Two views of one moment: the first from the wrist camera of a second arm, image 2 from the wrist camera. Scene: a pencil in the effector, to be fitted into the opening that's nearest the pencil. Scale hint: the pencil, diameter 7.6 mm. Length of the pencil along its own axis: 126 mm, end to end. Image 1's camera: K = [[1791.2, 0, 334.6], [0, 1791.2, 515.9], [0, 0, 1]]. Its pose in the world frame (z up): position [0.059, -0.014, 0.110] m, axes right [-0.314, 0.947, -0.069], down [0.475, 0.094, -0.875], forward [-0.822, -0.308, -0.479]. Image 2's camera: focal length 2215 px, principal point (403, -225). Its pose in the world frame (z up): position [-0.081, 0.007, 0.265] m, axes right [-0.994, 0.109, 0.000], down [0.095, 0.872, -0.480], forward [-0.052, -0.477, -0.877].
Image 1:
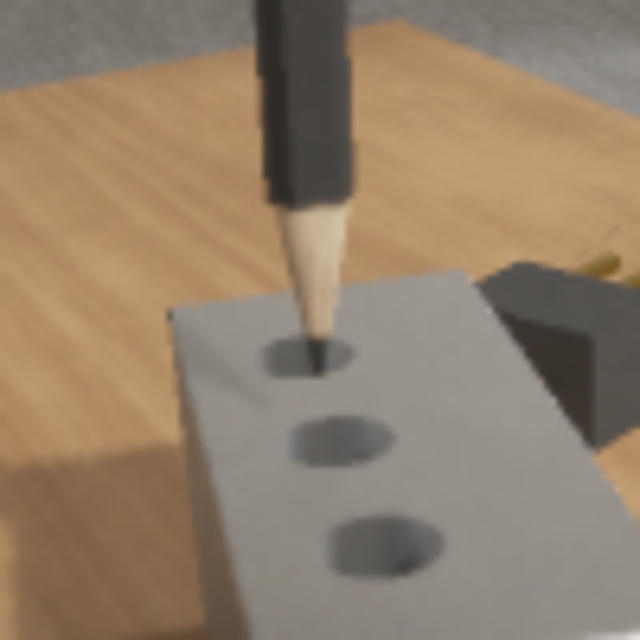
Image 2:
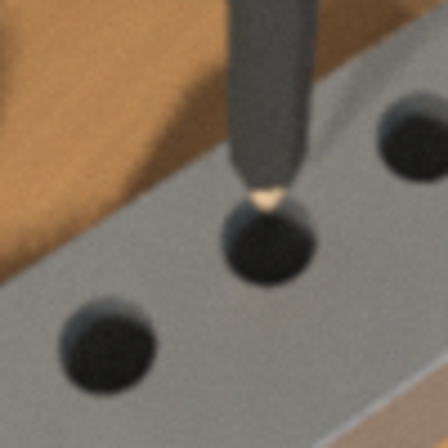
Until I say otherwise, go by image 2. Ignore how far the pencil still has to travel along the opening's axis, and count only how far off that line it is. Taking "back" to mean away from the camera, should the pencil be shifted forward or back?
forward

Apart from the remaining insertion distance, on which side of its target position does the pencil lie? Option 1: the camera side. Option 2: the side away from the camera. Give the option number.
2

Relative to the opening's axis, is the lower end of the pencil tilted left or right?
Left

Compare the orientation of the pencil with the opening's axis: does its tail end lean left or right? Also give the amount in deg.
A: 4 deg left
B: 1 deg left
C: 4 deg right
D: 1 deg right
C

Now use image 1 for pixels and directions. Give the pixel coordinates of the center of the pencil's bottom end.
(319, 374)

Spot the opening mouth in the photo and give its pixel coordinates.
(337, 441)

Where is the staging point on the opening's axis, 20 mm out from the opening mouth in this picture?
(321, 225)

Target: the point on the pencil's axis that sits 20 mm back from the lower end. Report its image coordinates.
(308, 146)

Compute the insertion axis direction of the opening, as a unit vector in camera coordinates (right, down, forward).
[0.07, 0.88, 0.48]

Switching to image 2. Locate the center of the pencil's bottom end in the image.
(266, 209)

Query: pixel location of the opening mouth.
(268, 239)

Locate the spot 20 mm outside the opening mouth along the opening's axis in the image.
(257, 177)

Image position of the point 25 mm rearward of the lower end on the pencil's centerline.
(268, 124)

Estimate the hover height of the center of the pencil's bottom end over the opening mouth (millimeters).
6.3

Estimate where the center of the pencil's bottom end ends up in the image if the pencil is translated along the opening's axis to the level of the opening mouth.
(269, 227)

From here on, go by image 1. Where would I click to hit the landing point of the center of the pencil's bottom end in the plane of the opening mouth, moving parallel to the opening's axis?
(324, 439)
